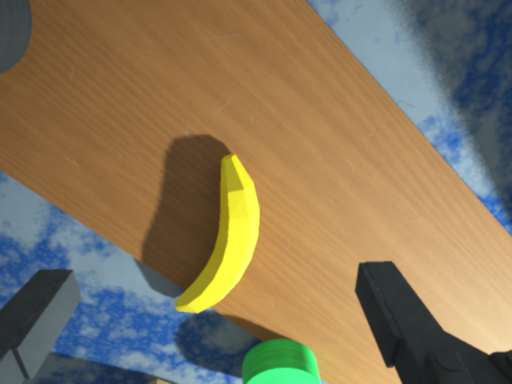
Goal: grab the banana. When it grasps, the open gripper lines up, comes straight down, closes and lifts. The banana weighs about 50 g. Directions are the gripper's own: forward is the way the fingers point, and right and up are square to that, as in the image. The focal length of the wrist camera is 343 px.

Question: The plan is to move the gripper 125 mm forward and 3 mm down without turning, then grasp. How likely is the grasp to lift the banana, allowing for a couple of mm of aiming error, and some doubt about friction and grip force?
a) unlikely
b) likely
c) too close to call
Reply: a

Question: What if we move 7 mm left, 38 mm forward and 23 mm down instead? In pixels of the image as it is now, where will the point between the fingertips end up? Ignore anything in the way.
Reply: (212, 264)

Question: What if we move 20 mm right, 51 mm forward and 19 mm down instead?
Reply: (271, 238)
